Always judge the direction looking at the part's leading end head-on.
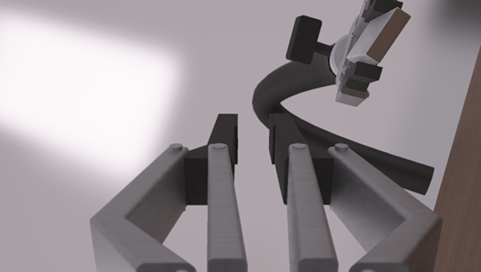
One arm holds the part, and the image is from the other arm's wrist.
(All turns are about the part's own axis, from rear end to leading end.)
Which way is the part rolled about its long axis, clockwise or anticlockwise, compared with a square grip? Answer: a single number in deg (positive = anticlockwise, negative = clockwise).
-18

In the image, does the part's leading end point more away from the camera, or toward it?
toward
